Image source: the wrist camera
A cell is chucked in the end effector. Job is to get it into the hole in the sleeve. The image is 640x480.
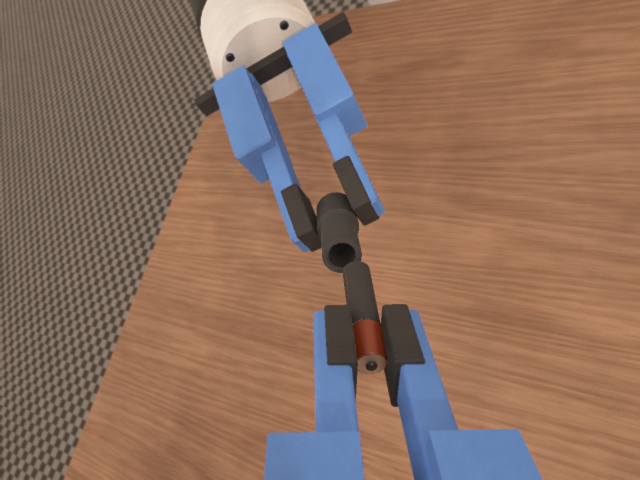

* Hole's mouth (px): [342, 256]
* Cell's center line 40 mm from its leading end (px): [369, 354]
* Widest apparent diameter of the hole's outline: 28 px
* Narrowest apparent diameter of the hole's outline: 24 px
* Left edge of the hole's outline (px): [328, 258]
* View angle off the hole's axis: 29°
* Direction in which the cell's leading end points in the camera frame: [-0.05, -0.60, 0.80]
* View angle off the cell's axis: 42°
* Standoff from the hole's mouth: 0.81 cm
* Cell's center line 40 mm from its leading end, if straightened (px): [368, 336]
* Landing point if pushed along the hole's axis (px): [354, 260]
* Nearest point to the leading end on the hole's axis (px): [343, 266]

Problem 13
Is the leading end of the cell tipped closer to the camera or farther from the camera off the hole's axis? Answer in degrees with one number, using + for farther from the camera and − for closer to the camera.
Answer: -11

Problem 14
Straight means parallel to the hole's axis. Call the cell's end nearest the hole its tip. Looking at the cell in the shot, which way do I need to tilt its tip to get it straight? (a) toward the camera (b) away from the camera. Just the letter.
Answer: b

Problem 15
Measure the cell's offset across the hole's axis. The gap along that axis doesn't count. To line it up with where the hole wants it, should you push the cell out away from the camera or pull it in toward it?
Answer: Pull in

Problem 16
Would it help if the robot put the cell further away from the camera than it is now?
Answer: No
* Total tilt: 11°
